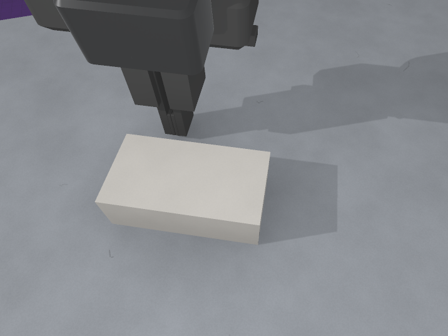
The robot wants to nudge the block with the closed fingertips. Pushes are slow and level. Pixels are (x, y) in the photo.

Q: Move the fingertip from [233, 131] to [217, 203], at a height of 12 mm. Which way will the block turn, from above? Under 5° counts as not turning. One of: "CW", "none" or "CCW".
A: CW

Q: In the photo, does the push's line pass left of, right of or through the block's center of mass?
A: Right of it

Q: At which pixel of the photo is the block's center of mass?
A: [190, 188]

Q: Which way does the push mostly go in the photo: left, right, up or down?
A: down
